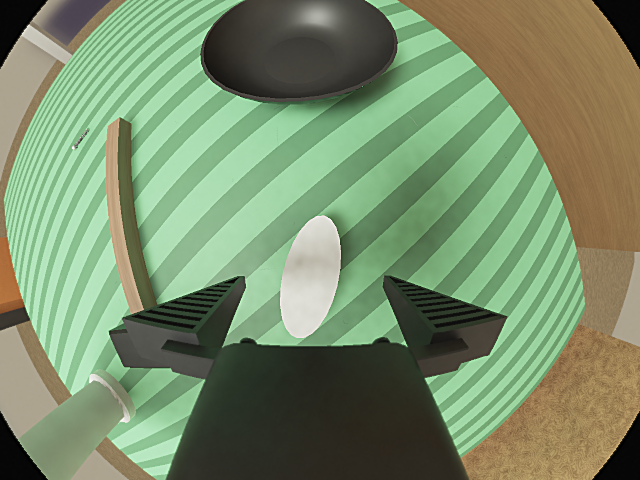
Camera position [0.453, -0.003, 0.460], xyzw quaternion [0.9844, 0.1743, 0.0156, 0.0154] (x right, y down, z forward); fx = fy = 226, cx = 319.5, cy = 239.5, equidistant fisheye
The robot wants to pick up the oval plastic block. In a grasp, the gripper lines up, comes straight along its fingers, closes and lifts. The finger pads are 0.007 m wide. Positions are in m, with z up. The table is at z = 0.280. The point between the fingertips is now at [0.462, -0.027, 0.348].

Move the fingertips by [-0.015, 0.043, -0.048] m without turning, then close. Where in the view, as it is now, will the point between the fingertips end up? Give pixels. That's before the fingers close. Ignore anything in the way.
[315, 204]

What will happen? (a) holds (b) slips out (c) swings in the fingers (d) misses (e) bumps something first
d

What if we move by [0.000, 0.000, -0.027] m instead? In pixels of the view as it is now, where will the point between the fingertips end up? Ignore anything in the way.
[314, 273]

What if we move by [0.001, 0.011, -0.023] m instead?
[321, 258]
